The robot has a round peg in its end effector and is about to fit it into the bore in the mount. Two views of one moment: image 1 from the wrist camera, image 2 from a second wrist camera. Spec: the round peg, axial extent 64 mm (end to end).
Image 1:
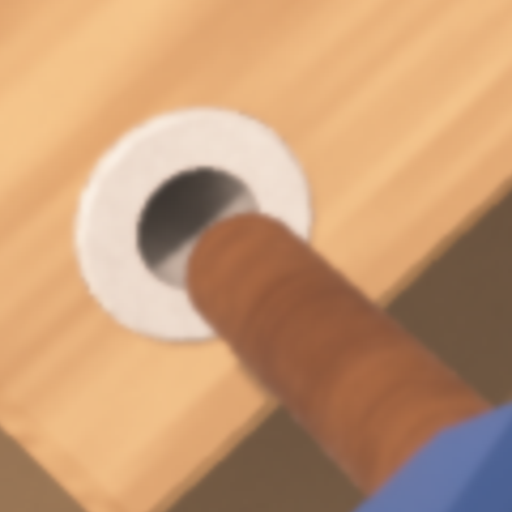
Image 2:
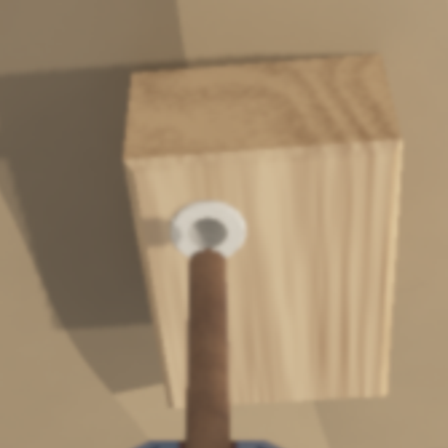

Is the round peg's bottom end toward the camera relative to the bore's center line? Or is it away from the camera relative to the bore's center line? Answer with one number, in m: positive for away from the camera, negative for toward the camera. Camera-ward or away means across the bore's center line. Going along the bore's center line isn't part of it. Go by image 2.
0.0001
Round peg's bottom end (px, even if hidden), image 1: (242, 269)
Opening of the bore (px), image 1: (199, 229)
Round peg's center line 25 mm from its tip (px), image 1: (402, 424)
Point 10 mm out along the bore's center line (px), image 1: (252, 280)
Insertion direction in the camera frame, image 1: [-0.45, -0.25, 0.86]
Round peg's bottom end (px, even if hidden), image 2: (207, 261)
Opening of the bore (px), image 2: (207, 233)
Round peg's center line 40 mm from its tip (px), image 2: (207, 428)
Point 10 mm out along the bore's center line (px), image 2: (207, 268)
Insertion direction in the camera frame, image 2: [0.00, -0.71, 0.71]
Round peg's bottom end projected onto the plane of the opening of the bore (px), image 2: (207, 233)
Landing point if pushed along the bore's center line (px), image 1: (200, 229)
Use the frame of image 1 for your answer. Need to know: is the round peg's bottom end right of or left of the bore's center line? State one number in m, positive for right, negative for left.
0.0001
